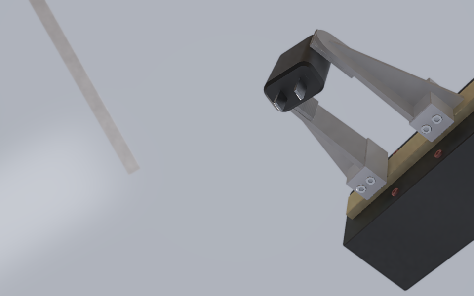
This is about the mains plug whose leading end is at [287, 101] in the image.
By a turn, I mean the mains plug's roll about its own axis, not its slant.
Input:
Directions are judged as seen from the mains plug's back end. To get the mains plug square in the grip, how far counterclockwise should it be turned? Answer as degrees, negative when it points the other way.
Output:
-16.8

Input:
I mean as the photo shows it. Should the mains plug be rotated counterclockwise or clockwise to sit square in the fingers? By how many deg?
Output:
16.8° counterclockwise

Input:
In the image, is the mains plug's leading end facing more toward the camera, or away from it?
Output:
toward

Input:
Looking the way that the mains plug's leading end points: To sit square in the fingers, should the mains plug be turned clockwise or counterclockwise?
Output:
clockwise
